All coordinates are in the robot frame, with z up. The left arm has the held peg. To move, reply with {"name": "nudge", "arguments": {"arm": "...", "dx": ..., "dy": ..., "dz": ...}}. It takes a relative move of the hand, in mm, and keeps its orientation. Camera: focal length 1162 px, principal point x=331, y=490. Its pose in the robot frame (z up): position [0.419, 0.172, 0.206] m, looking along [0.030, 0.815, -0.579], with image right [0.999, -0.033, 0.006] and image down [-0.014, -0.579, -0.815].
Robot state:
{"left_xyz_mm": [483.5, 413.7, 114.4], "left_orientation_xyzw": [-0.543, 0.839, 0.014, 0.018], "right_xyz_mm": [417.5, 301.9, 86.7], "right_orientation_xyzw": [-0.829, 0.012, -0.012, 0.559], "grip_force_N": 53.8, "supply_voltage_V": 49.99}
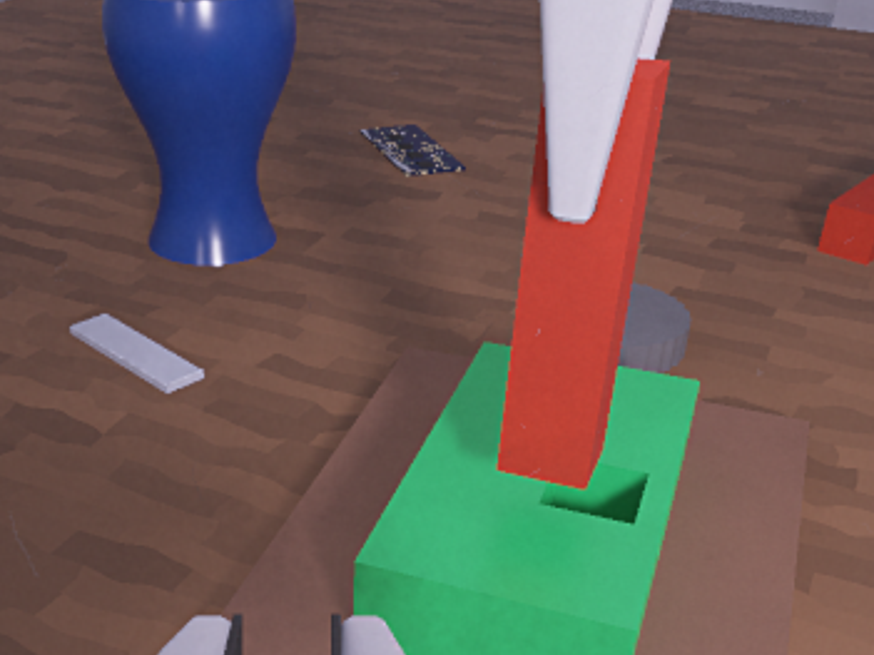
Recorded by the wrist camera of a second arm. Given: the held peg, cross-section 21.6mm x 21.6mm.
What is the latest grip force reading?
53.8 N
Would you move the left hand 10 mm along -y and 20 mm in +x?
{"name": "nudge", "arguments": {"arm": "left", "dx": 20.0, "dy": -10.0, "dz": 0.0}}
